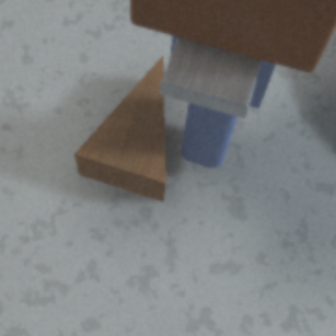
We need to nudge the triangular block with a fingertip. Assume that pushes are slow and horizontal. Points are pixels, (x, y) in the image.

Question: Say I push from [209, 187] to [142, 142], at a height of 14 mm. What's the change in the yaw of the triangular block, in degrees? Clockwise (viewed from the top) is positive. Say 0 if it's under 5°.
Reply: 18
